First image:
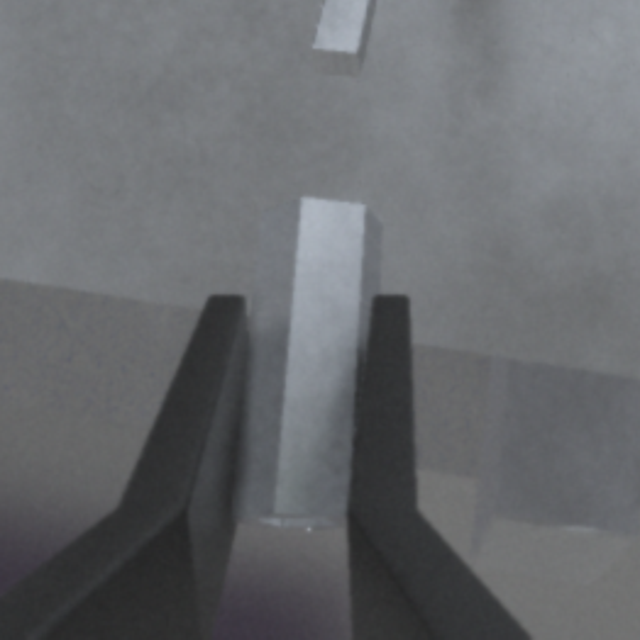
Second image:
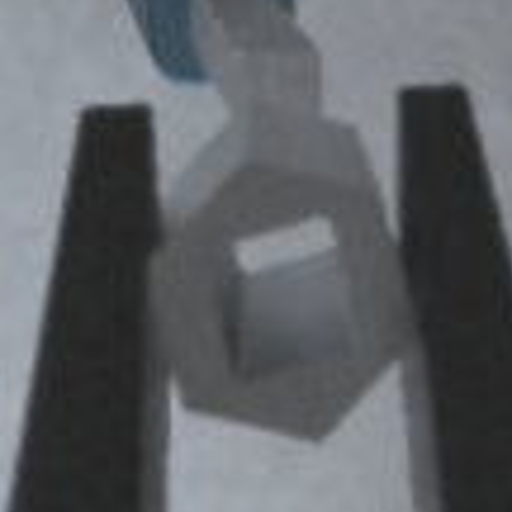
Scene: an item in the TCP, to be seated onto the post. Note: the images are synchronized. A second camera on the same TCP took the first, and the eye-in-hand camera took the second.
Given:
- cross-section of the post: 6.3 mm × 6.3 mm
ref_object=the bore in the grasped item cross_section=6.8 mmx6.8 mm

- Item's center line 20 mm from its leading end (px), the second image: (280, 259)
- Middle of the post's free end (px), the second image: (281, 92)
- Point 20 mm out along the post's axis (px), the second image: (320, 147)
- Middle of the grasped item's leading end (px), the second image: (278, 208)
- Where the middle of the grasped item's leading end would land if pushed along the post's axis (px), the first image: (359, 53)
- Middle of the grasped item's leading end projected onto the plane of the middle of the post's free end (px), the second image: (239, 136)
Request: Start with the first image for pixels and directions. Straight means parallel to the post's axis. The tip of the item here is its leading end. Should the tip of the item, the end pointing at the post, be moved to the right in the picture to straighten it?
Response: Yes
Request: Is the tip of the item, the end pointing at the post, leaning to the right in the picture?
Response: No
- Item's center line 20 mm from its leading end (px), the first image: (309, 396)
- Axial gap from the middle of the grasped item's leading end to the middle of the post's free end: 23.1 mm
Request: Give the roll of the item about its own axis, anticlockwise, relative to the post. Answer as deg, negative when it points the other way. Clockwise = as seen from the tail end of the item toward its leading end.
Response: 13.1
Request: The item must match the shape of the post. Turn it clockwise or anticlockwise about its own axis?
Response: Clockwise
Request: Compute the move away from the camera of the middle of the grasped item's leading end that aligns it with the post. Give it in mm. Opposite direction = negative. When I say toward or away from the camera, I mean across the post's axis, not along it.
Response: 3.6
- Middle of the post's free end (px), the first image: (336, 63)
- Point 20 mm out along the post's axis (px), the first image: (304, 200)
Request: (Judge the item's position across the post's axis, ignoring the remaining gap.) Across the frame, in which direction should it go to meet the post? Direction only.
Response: left
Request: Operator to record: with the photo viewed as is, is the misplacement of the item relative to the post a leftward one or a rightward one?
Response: Rightward
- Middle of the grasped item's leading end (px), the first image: (323, 216)
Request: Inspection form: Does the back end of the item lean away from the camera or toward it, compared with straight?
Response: The back end leans 4.1° away from the camera.
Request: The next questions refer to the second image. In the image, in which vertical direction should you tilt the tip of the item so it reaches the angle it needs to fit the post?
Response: Up
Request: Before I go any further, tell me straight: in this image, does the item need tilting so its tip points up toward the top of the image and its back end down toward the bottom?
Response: Yes
